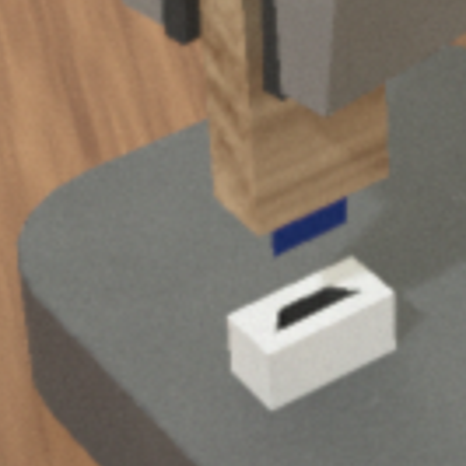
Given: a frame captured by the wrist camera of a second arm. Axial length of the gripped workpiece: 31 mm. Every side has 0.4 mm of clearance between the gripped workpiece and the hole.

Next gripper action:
It's lined up and straight, so push it straight in.
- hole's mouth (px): (311, 304)
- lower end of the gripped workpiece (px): (304, 235)
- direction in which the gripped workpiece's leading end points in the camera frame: [0.04, 0.84, 0.54]
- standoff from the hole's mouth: 7 mm
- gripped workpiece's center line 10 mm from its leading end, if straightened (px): (299, 133)
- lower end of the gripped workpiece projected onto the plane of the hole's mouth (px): (308, 306)
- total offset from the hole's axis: 0 mm
